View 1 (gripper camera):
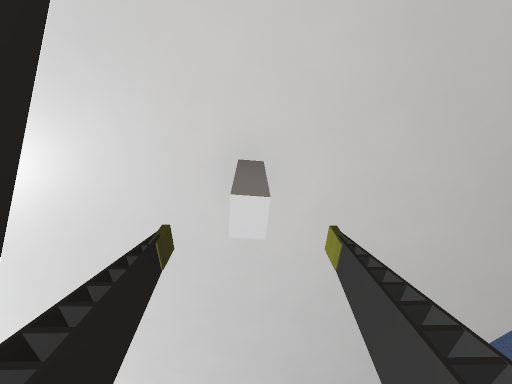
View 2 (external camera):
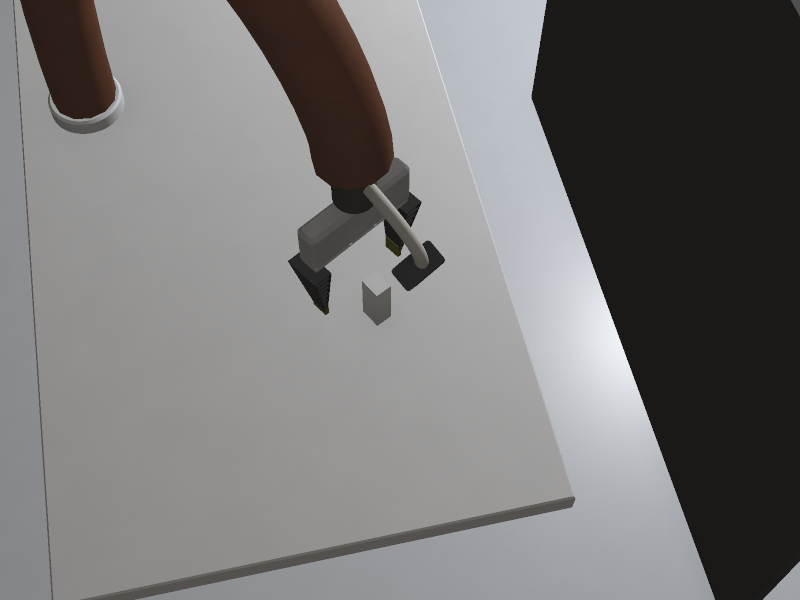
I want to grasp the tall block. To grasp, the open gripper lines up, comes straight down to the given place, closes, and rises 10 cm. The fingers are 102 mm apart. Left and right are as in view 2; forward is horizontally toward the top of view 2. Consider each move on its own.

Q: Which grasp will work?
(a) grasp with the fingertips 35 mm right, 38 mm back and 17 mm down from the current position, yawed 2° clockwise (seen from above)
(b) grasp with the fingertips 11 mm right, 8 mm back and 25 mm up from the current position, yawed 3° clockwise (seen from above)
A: (a)

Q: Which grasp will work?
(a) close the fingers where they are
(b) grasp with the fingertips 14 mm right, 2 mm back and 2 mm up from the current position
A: (b)

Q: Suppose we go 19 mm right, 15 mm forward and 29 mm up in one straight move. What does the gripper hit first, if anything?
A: Nothing
